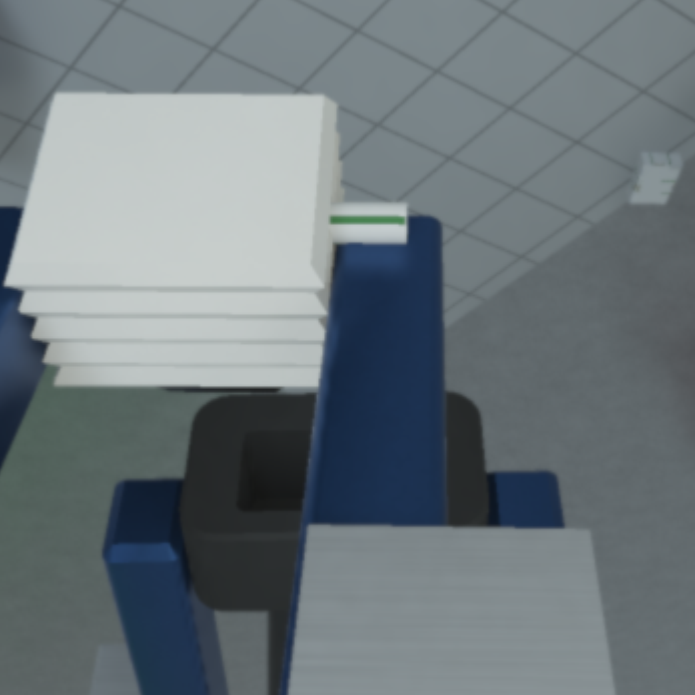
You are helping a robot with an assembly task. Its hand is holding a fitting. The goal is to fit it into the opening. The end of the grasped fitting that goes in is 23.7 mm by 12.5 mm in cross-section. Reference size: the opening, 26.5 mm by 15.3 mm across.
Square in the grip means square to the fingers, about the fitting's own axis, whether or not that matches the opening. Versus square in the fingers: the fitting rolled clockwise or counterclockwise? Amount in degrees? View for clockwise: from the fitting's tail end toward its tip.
0°
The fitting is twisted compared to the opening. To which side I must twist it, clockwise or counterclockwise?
Counterclockwise
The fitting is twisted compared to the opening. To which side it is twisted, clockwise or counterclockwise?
Clockwise
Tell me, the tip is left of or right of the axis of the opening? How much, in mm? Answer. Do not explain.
left, 12.7 mm
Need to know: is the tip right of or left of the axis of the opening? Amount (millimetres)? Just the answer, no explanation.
left, 12.7 mm
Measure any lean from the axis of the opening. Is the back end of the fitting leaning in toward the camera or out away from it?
toward
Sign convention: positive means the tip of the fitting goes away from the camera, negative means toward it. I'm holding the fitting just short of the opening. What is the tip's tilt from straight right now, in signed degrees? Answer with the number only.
13
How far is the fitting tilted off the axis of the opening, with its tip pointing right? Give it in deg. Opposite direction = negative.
3
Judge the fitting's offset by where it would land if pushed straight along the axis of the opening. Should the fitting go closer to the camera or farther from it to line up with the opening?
Farther
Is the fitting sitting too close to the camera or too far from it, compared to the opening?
Too close
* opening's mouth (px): [327, 468]
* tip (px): [226, 368]
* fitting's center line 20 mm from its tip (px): [204, 283]
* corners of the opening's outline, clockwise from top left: [243, 431], [412, 428], [415, 507], [235, 511]
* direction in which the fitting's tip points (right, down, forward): [-0.01, 0.60, 0.80]
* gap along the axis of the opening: 30.2 mm
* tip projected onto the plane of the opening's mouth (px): [245, 507]
